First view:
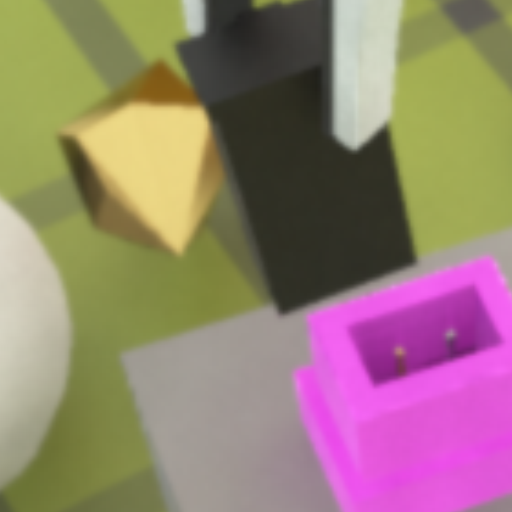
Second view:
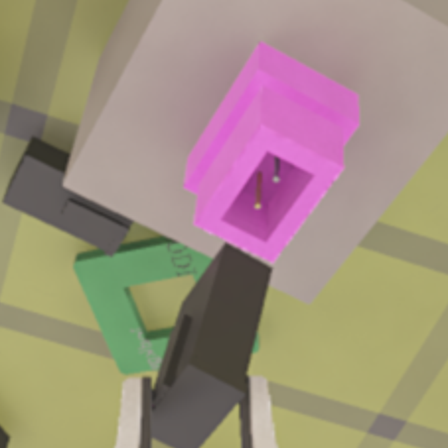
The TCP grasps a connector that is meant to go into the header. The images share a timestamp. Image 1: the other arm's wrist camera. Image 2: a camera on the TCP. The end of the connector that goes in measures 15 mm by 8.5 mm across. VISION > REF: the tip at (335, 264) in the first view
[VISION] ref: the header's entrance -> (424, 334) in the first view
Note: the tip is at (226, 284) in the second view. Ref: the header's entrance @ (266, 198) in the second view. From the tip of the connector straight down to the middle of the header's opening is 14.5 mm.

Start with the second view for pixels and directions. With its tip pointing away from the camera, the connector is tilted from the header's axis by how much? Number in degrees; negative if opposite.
-1

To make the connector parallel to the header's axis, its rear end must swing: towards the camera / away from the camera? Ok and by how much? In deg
1° towards

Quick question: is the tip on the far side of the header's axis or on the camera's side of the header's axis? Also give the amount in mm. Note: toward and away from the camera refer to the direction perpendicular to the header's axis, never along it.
7 mm to the far side

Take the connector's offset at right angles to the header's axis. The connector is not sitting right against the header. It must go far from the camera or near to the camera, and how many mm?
Near to the camera, by 7 mm.

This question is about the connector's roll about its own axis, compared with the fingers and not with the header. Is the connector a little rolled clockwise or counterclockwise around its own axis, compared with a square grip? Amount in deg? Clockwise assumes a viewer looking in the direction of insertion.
28° clockwise

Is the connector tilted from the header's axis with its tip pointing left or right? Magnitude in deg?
7° right

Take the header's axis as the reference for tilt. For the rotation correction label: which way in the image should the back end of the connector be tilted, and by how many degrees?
Right, 7°

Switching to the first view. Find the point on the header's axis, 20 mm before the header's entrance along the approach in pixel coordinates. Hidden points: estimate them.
(418, 216)

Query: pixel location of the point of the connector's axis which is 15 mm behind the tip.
(307, 158)

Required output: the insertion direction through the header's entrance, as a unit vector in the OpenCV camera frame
[-0.03, 0.49, 0.87]

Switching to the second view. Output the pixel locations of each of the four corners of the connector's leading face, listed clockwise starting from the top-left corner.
(225, 240), (273, 266), (227, 325), (181, 301)

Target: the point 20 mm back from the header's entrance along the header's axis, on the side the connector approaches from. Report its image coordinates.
(262, 272)

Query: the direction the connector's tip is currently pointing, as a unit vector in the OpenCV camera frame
[0.20, -0.70, 0.68]

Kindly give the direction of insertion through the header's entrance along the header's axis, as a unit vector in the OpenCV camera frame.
[0.08, -0.70, 0.71]

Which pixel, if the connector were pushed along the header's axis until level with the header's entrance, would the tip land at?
(231, 231)

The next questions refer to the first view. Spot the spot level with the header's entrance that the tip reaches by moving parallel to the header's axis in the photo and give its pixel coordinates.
(345, 347)
